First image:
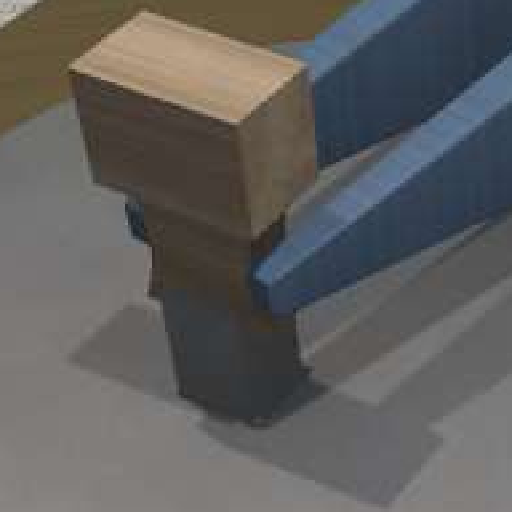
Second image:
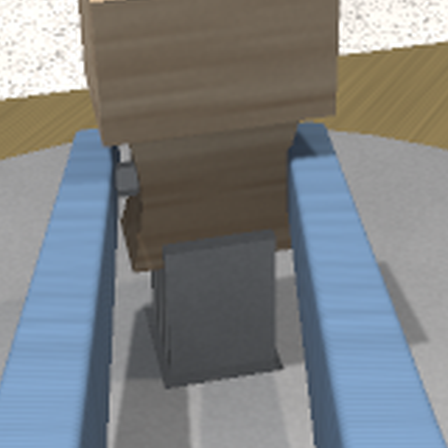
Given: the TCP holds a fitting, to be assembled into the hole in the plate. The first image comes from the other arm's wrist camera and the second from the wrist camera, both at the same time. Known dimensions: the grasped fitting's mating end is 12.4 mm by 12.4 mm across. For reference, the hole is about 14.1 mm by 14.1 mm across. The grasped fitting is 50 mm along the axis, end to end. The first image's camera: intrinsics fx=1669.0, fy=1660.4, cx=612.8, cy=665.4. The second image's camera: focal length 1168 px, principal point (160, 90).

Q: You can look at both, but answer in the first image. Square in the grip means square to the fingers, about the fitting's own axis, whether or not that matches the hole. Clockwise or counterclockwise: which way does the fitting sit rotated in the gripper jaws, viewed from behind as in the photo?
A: Counterclockwise
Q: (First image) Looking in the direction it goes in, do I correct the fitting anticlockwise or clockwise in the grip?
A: clockwise
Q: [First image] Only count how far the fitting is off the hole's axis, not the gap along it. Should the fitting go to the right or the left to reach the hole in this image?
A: The right
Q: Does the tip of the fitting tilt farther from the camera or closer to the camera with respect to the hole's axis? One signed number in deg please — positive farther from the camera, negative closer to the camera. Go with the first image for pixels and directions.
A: 0.0
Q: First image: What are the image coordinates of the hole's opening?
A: (245, 381)
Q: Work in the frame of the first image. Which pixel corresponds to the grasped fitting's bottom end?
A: (241, 383)
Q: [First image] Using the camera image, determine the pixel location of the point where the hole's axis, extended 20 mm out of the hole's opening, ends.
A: (226, 267)
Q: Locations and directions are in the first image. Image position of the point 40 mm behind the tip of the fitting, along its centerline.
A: (200, 137)
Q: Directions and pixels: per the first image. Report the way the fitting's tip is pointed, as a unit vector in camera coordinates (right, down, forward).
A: [-0.04, 0.63, 0.77]
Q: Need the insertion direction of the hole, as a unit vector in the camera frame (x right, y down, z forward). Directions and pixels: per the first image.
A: [-0.04, 0.63, 0.77]
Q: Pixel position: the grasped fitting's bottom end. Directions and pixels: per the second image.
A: (212, 332)
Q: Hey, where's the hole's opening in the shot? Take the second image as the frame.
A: (211, 337)
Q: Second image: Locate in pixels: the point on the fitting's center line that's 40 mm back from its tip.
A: (203, 41)
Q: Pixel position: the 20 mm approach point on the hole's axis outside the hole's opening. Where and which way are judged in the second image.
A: (207, 203)
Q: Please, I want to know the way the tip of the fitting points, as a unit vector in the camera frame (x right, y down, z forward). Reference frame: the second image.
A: [0.04, 0.86, 0.51]
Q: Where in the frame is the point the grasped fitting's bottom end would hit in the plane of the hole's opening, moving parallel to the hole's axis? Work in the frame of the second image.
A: (212, 333)
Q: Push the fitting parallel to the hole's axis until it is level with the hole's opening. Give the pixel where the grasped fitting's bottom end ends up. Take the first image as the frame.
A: (241, 384)
